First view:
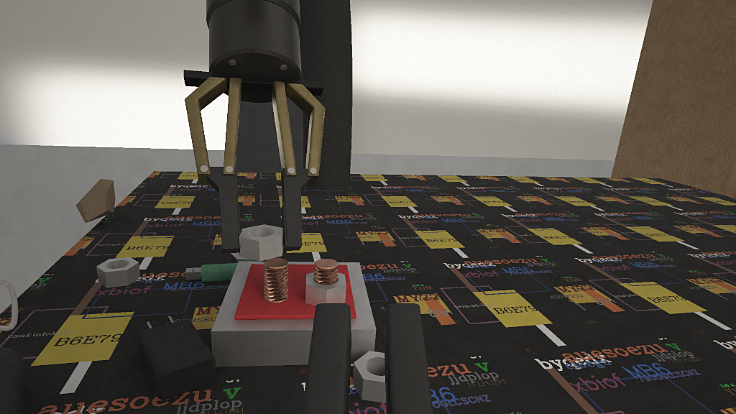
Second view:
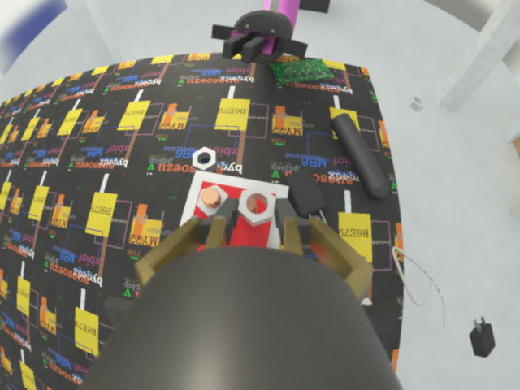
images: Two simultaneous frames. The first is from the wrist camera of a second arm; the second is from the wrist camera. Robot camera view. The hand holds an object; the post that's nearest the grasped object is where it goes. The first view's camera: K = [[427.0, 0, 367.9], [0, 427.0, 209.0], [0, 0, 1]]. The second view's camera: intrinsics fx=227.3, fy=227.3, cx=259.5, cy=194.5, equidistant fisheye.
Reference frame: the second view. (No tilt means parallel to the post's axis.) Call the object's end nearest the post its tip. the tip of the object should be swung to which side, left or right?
right
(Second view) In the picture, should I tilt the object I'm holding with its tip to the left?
No
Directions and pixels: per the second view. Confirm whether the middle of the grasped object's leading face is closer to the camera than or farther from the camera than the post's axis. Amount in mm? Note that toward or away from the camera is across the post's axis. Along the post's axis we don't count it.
closer, 7.6 mm
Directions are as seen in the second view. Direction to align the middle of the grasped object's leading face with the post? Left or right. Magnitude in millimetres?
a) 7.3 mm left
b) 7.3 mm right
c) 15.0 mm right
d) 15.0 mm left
a
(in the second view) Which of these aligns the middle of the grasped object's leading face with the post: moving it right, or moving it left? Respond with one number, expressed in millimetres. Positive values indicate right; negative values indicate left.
-7.3
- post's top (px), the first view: (276, 262)
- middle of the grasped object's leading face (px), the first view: (262, 252)
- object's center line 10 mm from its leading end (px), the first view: (262, 237)
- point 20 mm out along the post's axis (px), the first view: (276, 233)
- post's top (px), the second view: (246, 202)
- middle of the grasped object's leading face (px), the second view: (256, 208)
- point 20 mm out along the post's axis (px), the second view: (245, 193)
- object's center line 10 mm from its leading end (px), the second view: (256, 204)
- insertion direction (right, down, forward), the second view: [-0.01, 0.35, 0.94]
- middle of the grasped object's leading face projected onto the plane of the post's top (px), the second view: (256, 210)
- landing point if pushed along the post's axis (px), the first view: (262, 259)
